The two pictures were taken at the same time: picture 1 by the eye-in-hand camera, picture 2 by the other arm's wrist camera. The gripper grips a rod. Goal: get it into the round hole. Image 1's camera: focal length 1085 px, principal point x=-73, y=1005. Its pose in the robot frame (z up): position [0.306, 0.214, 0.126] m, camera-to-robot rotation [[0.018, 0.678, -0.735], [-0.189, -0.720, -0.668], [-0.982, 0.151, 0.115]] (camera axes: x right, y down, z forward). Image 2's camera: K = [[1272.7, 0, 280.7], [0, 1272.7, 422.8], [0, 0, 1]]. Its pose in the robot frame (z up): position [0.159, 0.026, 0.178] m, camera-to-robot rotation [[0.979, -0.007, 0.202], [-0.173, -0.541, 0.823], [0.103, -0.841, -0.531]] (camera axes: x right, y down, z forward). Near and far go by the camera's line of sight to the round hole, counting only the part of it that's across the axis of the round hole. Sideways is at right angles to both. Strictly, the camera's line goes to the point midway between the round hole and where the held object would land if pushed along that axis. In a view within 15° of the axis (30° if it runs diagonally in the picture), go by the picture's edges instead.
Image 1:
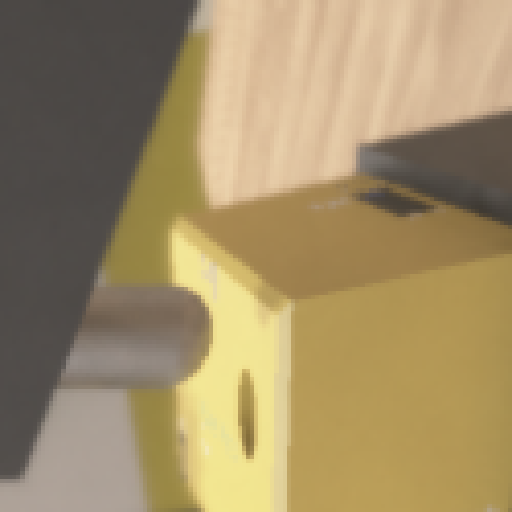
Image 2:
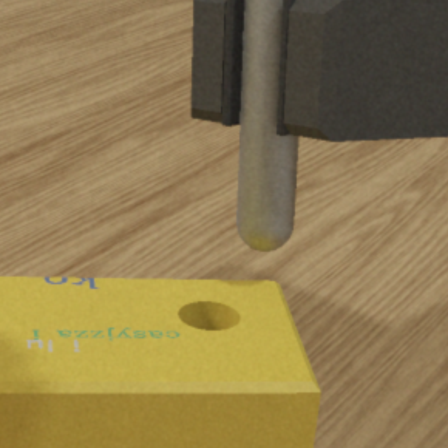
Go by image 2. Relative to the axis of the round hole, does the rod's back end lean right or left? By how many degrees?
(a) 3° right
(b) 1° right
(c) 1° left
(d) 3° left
d
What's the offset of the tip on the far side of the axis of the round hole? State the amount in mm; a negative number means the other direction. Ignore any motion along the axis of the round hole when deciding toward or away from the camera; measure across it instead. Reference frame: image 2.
11.2
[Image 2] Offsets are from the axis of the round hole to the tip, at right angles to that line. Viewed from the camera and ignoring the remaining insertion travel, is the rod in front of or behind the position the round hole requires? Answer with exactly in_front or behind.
behind
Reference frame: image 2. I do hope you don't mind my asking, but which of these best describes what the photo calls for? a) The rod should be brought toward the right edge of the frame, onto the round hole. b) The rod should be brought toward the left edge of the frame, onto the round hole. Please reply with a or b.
b
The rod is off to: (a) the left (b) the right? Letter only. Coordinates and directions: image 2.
b
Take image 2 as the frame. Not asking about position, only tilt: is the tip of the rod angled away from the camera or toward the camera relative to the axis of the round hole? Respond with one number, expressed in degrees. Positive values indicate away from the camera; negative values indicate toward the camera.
-11
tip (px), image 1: x=211, y=337
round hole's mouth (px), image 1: x=246, y=414
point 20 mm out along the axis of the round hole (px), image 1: x=52, y=455
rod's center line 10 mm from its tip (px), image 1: x=101, y=337
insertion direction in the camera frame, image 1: [0.98, -0.15, -0.12]
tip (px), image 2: x=263, y=250
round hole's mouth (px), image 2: x=209, y=315
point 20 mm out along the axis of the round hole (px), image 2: x=220, y=176
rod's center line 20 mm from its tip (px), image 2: x=270, y=106
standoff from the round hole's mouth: 5.3 mm
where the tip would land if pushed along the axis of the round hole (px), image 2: x=260, y=284
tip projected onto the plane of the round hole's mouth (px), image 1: x=270, y=324
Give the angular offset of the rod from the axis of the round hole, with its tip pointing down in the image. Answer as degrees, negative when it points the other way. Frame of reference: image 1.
11
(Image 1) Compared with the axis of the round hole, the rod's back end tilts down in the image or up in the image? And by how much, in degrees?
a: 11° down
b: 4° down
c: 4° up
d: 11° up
d
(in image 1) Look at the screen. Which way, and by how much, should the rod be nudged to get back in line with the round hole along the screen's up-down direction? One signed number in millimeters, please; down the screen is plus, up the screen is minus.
+7.2 mm
